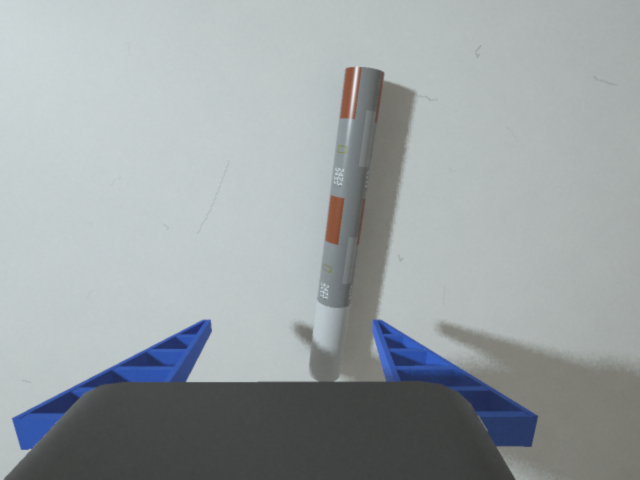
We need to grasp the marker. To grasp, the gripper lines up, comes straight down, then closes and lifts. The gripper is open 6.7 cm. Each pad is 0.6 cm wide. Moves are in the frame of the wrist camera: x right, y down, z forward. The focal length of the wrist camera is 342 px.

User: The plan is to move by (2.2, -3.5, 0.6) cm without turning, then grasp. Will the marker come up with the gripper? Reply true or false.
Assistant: false

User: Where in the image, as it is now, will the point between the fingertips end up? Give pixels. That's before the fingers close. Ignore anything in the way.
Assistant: (344, 241)
